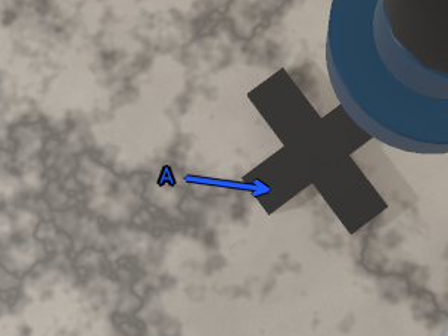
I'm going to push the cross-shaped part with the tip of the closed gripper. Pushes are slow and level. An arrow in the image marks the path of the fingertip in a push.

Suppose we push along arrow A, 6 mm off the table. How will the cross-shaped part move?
It slides, and turns counterclockwise by about 15° (seen from above).
